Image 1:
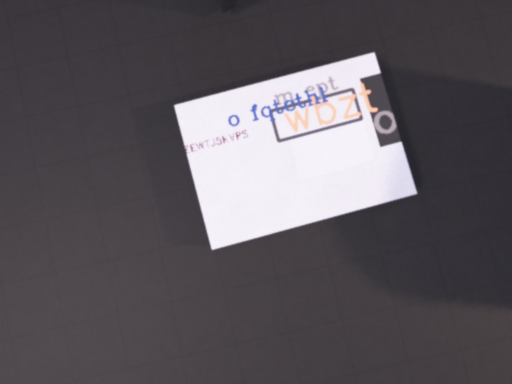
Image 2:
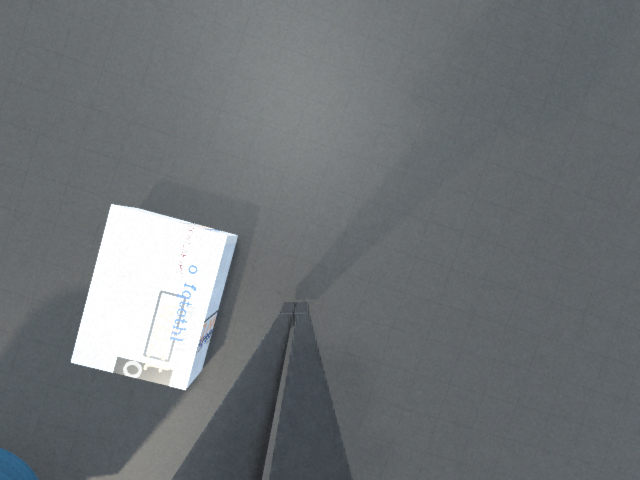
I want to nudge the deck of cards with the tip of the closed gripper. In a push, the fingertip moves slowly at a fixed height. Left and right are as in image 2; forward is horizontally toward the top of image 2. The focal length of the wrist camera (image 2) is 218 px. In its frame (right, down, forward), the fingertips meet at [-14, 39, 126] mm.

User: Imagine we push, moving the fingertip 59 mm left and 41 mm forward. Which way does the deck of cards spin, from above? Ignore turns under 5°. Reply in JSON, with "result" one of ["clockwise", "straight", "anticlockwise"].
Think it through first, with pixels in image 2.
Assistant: The push goes from [295, 308] to [189, 237].
In image 2, it goes mostly left.
The center of mass is at [160, 294].
The push's line passes above the center of mass.
Pushing left, above the center of mass, turns it counterclockwise.
Answer: {"result": "anticlockwise"}
